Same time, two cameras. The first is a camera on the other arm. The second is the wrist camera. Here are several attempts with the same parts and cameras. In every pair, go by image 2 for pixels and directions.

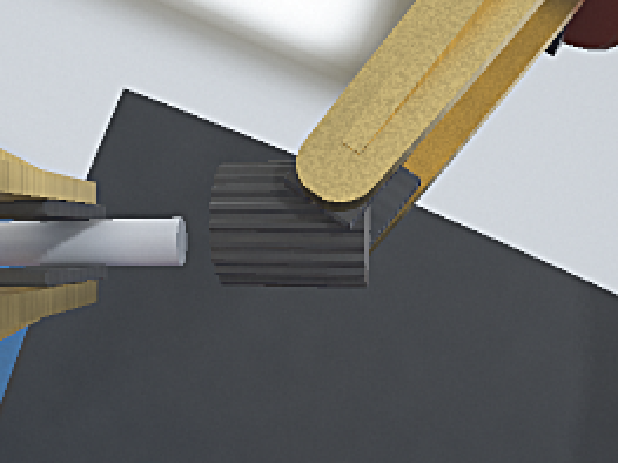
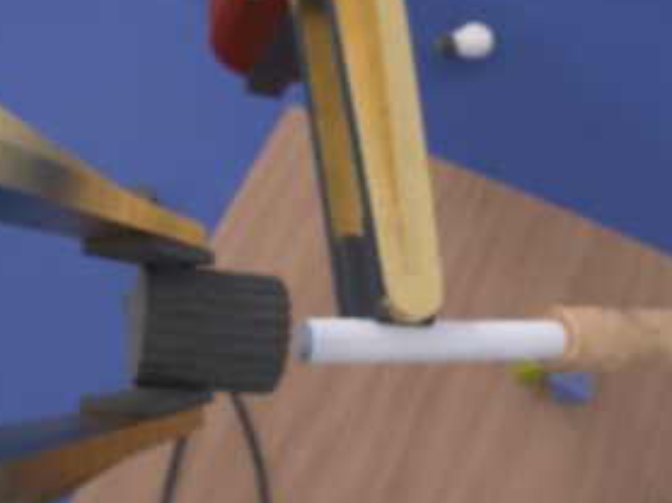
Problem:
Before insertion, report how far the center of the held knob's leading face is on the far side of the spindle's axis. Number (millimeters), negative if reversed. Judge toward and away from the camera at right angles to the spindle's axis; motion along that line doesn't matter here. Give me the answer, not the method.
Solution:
-2
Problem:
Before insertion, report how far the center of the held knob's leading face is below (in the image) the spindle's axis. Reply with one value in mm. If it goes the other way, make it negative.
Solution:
-1
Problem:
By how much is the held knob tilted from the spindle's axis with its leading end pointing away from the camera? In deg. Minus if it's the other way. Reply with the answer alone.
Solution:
-3
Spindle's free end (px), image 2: x=304, y=341
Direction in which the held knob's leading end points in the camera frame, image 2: [0.92, 0.09, 0.39]

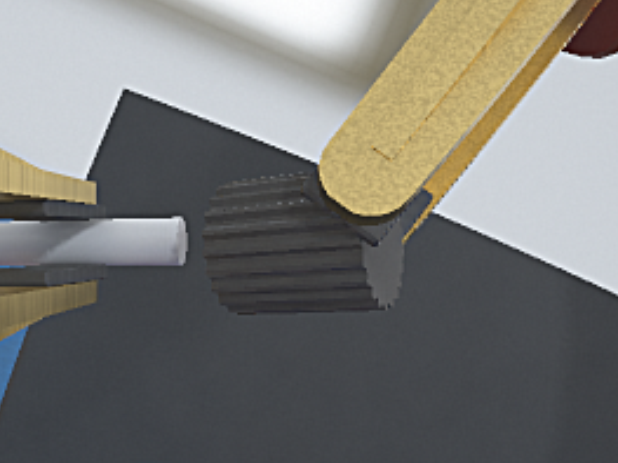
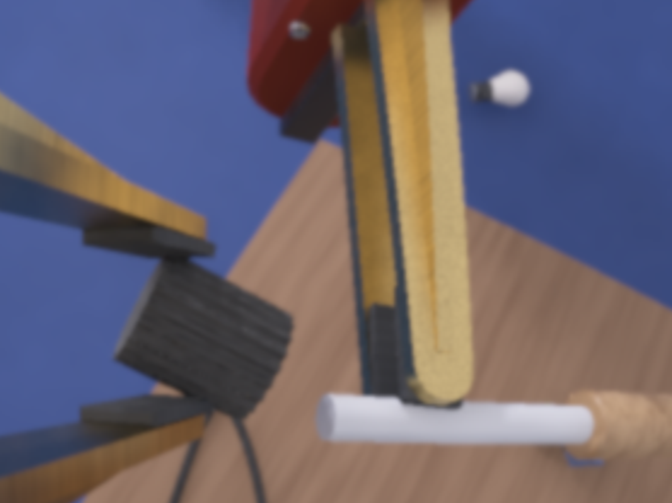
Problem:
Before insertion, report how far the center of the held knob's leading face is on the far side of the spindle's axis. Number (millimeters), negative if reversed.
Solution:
3
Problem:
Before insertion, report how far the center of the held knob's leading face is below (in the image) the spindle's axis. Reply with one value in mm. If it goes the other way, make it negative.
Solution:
-7
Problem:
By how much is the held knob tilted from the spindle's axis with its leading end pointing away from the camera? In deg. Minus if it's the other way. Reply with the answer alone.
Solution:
-3
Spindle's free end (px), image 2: x=325, y=417
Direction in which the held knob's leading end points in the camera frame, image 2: [0.84, 0.45, 0.31]

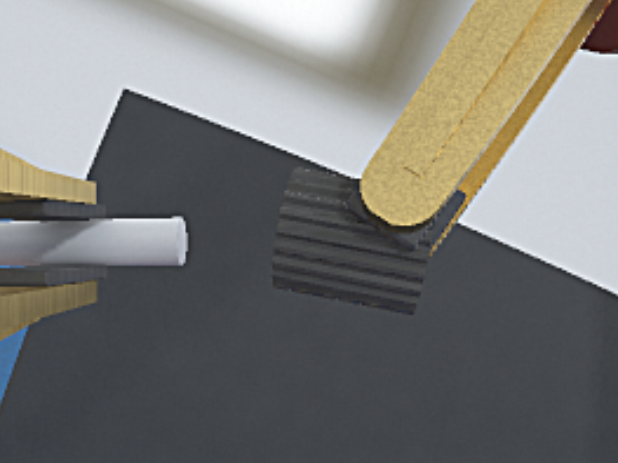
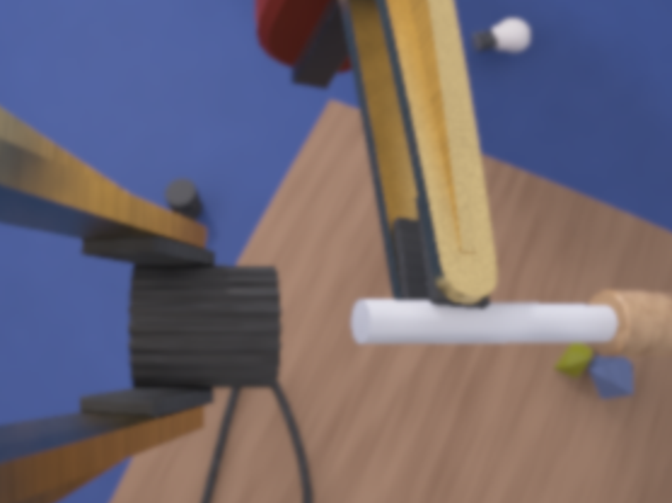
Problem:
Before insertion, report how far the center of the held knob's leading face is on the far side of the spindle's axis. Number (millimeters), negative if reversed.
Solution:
-2
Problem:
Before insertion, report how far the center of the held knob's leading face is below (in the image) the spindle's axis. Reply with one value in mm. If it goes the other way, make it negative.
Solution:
1
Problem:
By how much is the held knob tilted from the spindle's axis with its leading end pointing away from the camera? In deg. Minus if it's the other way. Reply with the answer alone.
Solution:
-12
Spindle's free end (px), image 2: x=361, y=321
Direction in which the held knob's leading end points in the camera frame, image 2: [0.98, 0.01, 0.20]

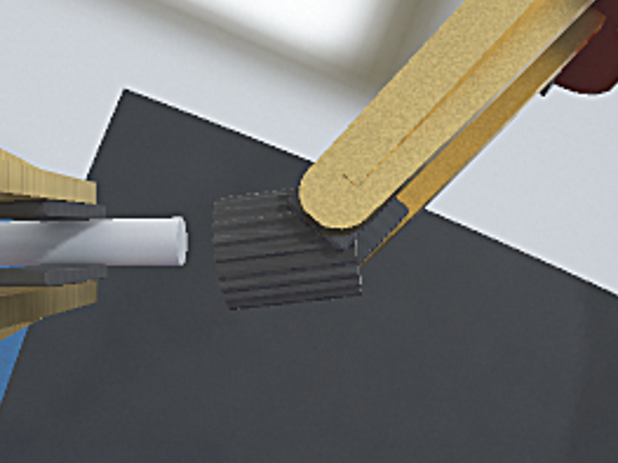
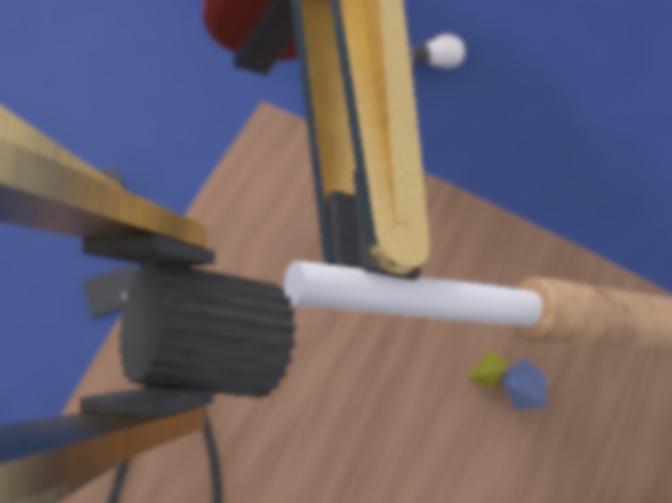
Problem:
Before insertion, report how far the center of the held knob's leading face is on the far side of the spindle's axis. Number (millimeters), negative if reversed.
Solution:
-2
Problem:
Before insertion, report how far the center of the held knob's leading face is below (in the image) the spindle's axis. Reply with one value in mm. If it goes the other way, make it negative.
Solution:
10
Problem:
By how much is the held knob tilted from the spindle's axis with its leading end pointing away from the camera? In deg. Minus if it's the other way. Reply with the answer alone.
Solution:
5
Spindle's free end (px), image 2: x=294, y=283
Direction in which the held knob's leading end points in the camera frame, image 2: [0.81, 0.15, 0.57]

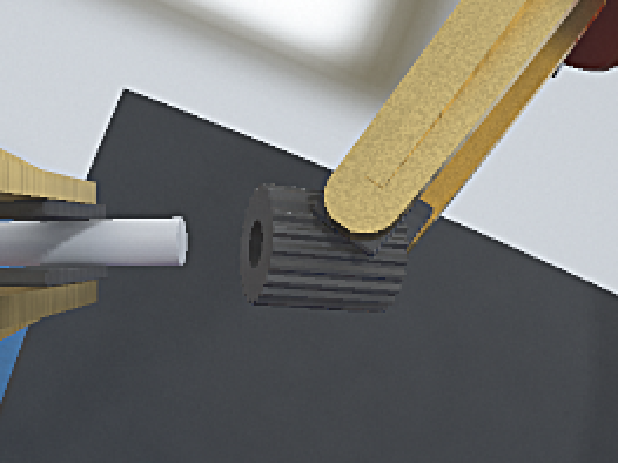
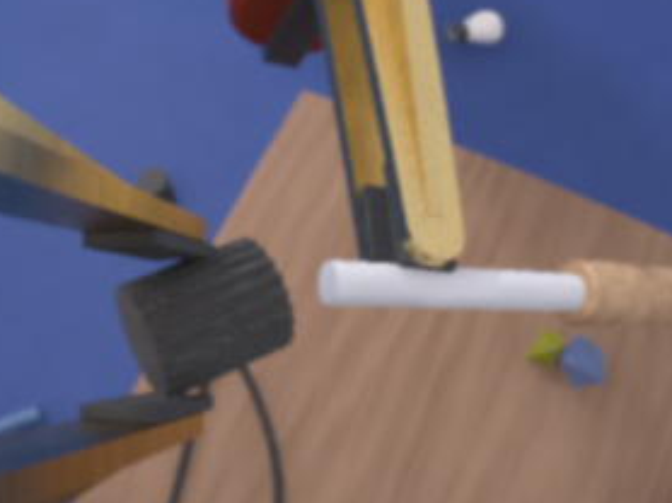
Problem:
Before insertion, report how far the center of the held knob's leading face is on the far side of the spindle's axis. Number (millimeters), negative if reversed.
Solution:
0
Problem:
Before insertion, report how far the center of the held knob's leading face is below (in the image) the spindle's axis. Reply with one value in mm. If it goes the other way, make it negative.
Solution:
2
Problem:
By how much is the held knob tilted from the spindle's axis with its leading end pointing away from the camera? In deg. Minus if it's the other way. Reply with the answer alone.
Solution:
4
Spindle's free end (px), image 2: x=327, y=283
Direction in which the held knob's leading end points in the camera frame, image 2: [0.82, -0.37, 0.44]
